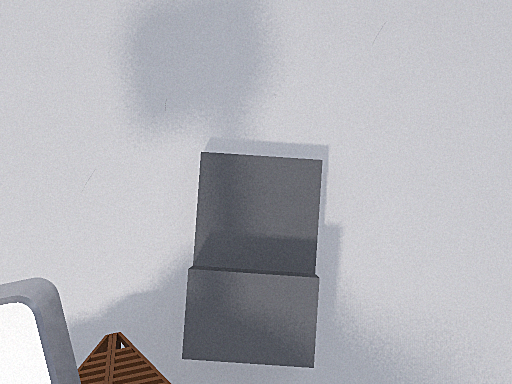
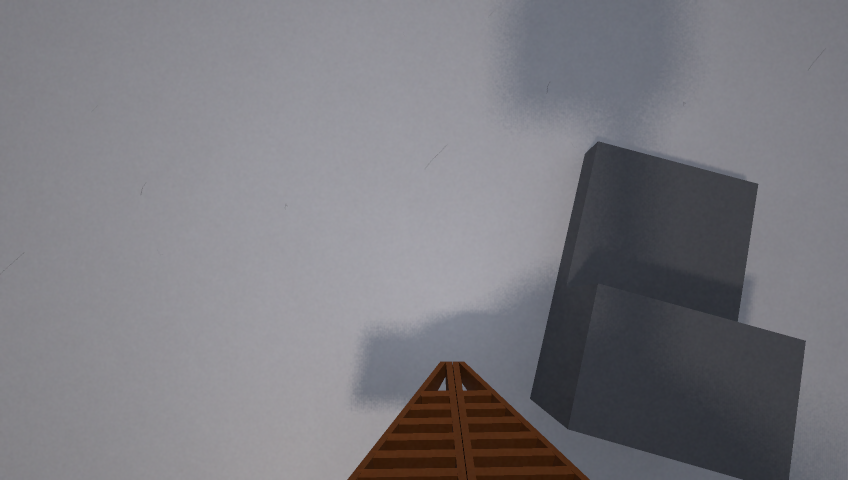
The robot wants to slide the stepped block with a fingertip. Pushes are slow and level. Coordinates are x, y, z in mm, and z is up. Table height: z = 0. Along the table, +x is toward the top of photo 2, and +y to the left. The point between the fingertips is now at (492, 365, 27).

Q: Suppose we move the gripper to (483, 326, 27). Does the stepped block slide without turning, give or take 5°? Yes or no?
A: No
